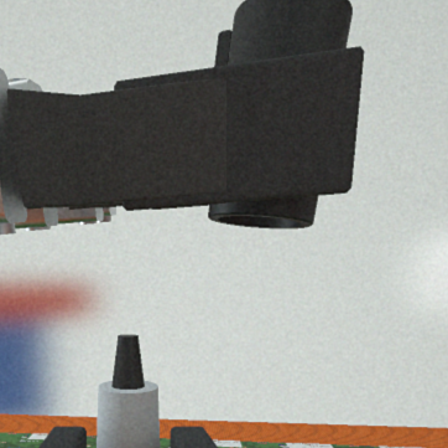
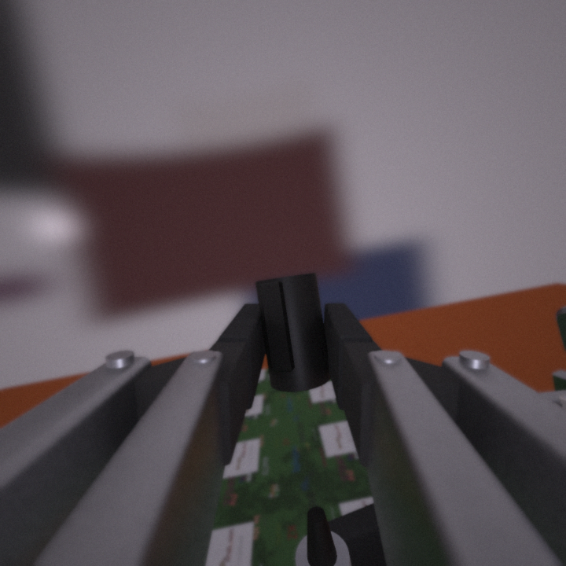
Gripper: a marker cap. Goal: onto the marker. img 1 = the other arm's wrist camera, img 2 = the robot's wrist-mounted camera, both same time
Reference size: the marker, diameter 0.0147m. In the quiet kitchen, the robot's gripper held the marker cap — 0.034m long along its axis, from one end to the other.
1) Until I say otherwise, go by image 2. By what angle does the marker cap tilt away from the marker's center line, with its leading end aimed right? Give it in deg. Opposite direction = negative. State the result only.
0.3
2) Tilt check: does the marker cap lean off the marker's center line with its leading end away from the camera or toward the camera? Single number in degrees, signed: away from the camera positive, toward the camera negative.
-5.6
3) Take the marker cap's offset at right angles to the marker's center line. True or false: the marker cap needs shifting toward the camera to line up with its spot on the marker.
True
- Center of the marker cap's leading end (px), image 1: (258, 222)
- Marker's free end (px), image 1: (128, 335)
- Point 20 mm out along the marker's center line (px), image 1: (128, 237)
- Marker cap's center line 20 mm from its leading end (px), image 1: (277, 105)
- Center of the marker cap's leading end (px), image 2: (300, 380)
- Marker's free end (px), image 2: (316, 514)
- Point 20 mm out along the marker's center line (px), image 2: (305, 437)
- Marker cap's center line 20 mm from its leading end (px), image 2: (291, 318)
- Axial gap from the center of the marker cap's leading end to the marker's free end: 22 mm
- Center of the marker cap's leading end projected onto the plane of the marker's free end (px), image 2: (310, 444)
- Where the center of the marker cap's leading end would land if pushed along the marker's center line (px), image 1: (251, 338)
